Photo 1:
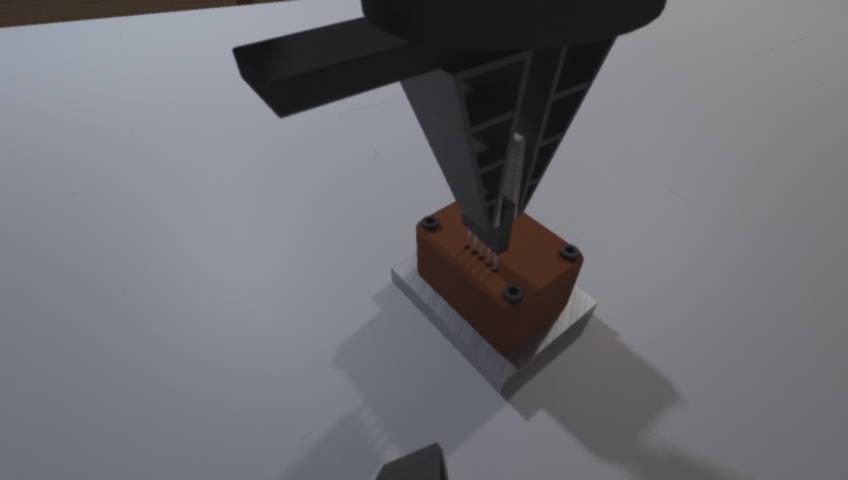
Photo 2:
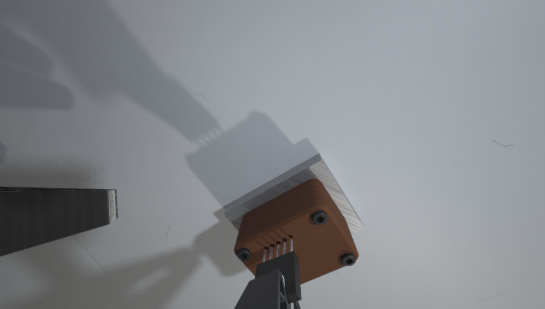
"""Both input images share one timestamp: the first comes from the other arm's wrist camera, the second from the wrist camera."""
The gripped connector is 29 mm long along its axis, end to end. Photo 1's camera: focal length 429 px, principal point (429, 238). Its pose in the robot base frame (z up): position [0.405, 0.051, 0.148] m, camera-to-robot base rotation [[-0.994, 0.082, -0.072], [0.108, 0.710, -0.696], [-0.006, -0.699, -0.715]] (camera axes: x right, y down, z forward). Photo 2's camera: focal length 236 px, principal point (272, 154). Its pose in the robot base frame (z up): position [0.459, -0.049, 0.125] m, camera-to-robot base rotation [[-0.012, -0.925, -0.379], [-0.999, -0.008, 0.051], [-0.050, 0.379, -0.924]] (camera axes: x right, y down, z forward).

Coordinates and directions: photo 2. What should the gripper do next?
Twist the gripped connector 4° counterclockwise, as seen from its rear end. Then push it straight in.
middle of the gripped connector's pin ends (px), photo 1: (481, 255)
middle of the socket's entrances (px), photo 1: (480, 258)
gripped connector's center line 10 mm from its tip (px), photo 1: (484, 234)
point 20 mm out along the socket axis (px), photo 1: (485, 216)
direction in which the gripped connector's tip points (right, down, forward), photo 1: [0.01, 0.70, 0.71]
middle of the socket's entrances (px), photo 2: (277, 242)
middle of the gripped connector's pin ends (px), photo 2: (278, 245)
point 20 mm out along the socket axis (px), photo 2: (276, 278)
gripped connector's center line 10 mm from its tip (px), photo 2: (277, 262)
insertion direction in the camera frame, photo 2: [0.05, -0.38, 0.92]
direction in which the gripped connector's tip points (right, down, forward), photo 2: [0.05, -0.38, 0.92]
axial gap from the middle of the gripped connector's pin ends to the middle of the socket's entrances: 2 mm
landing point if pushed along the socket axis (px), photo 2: (278, 243)
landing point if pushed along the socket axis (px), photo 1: (481, 258)
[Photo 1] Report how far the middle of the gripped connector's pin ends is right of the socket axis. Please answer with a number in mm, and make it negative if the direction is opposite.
0
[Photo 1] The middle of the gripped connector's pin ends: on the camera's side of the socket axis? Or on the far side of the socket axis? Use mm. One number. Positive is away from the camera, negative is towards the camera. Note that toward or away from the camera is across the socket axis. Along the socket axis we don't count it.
0
